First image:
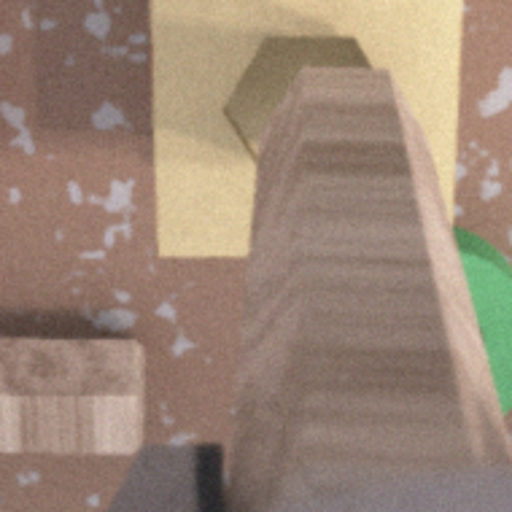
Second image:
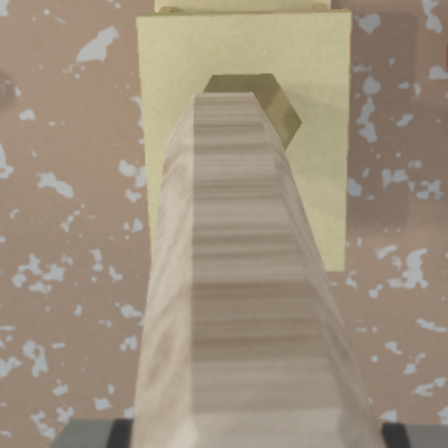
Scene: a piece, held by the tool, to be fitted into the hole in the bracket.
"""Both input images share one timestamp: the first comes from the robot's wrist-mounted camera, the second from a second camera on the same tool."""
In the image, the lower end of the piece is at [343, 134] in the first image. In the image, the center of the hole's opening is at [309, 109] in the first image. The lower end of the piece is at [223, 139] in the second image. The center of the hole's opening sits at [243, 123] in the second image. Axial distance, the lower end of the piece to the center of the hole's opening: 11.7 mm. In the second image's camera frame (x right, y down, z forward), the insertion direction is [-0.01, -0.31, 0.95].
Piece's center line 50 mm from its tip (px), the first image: [355, 277]
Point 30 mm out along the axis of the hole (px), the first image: [321, 177]
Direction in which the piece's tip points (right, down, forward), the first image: [0.09, -0.30, 0.95]
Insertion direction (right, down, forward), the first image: [0.03, -0.29, 0.95]
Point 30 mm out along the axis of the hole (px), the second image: [244, 168]
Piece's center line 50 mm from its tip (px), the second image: [234, 238]
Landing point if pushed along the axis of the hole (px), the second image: [224, 123]
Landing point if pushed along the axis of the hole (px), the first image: [337, 110]

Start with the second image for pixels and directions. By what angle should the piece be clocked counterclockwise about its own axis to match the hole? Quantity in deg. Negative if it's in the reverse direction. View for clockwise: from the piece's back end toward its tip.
1

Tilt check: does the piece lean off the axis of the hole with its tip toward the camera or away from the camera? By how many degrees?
0°

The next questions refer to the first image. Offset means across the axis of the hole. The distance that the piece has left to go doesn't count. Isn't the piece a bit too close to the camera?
No
